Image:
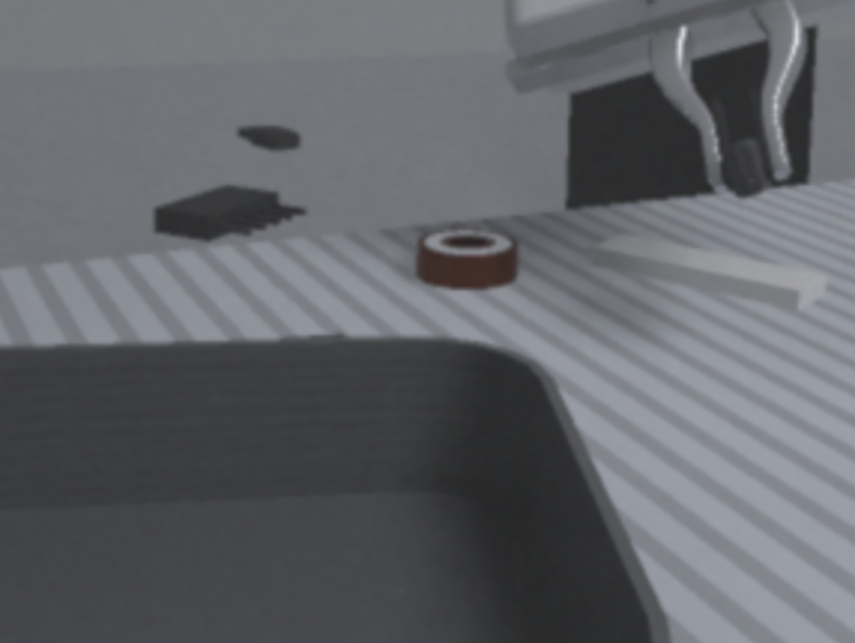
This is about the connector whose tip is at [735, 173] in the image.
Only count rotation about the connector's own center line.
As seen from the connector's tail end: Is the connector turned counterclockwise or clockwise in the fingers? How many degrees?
4° clockwise
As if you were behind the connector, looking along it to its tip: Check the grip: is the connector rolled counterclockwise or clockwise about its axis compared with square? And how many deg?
4° clockwise
